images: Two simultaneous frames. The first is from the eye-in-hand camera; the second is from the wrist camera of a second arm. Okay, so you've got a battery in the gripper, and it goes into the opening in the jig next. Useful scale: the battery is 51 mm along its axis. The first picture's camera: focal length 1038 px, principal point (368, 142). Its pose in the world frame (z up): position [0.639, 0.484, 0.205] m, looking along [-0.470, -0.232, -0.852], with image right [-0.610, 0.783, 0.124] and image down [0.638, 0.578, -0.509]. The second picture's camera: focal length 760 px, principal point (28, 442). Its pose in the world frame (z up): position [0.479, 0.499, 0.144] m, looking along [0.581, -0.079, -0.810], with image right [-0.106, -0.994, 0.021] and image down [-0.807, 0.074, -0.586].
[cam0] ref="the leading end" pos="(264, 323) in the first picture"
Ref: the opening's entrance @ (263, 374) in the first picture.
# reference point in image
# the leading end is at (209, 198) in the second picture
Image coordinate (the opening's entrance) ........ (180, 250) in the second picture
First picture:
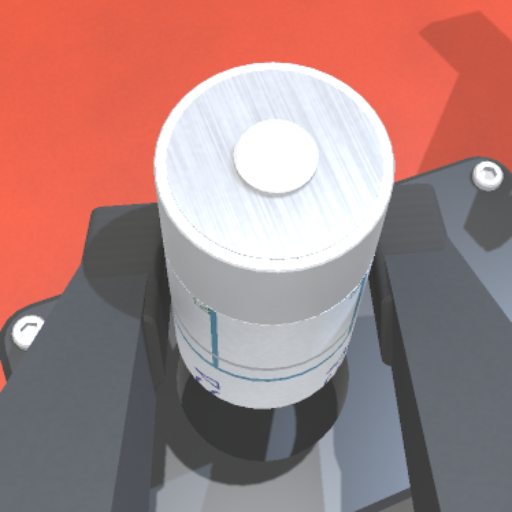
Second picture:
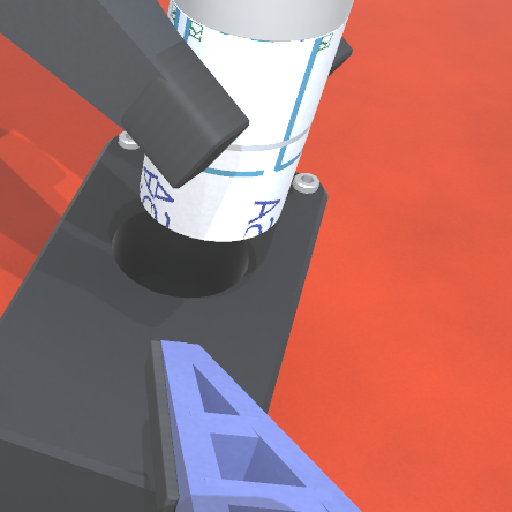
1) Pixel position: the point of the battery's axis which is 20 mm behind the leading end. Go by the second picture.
(235, 93)
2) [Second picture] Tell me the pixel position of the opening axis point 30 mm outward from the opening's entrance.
(212, 109)
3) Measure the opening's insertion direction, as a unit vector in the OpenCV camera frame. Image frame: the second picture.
[-0.02, 0.59, 0.81]
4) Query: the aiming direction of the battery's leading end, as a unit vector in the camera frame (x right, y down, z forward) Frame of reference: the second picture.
[-0.02, 0.60, 0.80]
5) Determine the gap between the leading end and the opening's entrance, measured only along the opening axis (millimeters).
14
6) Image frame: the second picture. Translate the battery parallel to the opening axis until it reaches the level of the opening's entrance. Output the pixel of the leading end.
(194, 256)
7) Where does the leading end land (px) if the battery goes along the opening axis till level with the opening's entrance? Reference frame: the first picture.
(261, 354)
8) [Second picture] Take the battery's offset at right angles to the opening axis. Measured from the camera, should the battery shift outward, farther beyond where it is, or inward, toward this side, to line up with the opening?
Outward
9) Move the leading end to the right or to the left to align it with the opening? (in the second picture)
left
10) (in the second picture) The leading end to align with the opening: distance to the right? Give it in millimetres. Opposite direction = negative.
-3
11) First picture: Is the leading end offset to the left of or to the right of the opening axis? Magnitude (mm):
1 mm left
